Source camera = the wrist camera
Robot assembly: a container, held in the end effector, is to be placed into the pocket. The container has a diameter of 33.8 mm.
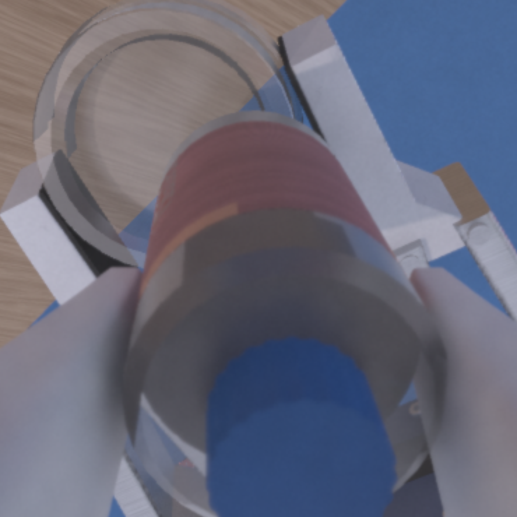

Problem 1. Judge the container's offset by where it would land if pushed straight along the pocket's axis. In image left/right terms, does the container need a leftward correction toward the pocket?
Yes

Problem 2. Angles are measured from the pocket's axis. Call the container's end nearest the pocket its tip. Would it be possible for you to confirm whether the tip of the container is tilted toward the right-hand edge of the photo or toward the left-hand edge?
It is tilted toward the left-hand edge.

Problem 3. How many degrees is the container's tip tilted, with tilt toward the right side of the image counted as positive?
-4°

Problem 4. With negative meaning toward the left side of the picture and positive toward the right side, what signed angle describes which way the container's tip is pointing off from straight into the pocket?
-4°

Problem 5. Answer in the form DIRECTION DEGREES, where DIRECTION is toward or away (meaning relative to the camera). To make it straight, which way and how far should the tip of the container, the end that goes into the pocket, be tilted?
toward 2

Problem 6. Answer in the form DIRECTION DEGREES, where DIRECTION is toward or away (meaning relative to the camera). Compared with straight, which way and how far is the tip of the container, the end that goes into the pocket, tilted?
away 2

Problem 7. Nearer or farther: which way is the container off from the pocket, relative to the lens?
Farther
